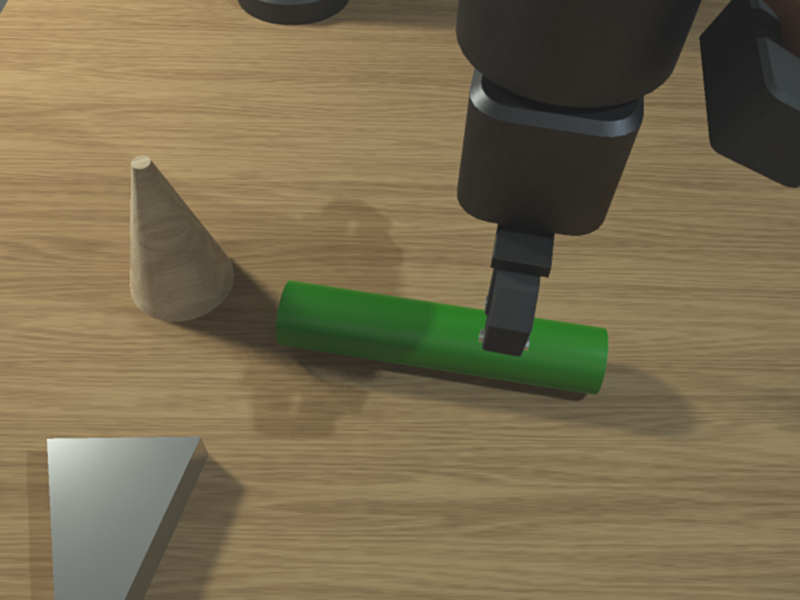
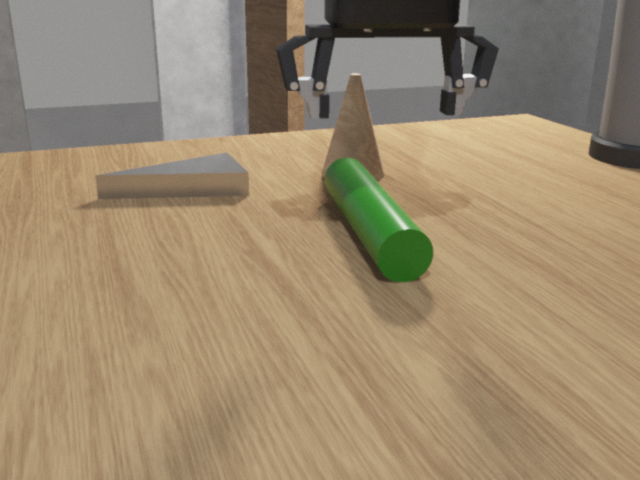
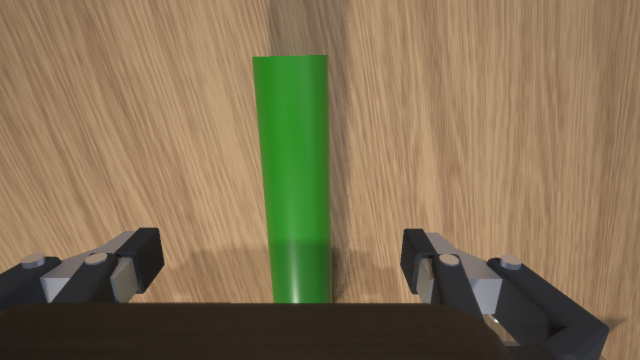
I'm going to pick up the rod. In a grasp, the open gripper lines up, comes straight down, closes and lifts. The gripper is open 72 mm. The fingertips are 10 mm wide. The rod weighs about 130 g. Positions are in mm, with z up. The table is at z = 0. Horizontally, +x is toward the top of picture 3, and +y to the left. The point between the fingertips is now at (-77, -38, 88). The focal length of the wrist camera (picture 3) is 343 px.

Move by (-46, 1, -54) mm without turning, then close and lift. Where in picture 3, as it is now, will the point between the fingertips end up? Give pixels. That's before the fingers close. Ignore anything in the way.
(294, 269)

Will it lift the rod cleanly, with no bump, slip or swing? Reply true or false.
false
